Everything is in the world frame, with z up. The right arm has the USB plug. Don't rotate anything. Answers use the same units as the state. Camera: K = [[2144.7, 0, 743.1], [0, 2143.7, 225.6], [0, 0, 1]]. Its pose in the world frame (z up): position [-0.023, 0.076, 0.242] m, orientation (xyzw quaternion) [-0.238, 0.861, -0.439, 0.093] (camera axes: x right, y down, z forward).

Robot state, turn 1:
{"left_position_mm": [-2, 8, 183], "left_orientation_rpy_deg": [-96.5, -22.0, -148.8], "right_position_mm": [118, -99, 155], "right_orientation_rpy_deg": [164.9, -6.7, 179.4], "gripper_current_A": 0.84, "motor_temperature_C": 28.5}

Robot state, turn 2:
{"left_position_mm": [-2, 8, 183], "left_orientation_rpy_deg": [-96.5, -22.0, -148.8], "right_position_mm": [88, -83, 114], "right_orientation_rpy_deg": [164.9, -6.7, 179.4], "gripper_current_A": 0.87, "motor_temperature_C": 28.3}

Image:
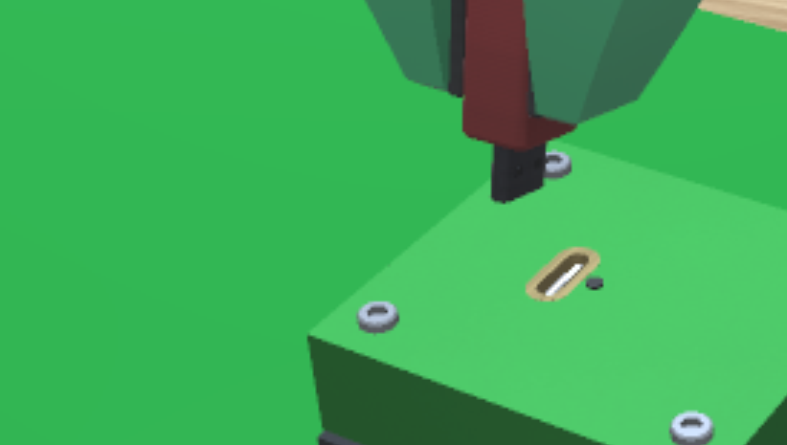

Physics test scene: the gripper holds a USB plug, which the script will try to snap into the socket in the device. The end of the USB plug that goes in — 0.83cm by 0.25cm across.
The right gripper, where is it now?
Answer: [88, -83, 114]

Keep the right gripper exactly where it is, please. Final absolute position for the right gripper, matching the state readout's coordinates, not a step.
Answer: [88, -83, 114]
